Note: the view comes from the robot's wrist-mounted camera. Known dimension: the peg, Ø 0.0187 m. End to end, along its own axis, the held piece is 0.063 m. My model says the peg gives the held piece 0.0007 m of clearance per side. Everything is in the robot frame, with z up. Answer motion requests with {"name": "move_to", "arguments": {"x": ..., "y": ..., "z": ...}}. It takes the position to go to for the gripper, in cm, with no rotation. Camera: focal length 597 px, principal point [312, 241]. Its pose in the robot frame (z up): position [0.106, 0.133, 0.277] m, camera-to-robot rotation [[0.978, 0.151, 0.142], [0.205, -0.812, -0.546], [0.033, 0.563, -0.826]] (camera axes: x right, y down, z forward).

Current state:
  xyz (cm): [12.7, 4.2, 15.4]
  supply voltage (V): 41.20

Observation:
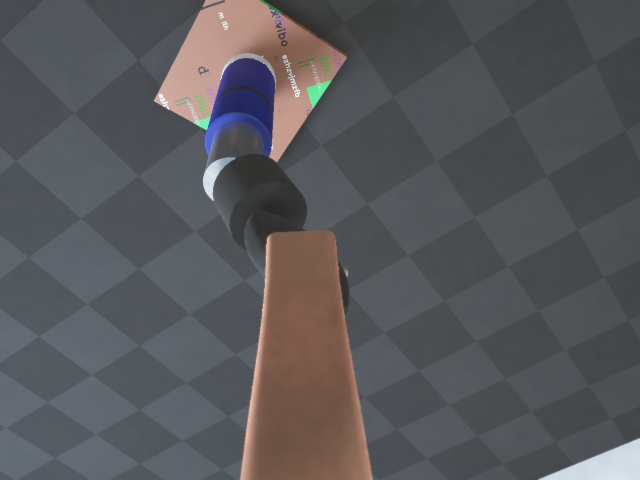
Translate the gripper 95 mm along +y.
{"name": "move_to", "arguments": {"x": 12.7, "y": 13.7, "z": 15.4}}
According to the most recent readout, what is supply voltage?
41.20 V
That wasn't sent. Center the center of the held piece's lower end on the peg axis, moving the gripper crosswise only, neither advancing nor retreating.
{"name": "move_to", "arguments": {"x": 12.1, "y": 4.0, "z": 15.4}}
